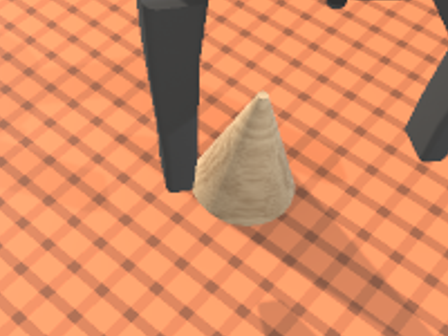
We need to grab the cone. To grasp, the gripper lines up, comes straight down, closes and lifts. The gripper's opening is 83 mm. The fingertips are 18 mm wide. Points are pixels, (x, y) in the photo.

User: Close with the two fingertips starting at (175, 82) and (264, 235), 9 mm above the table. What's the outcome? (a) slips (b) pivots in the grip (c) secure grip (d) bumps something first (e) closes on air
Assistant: c
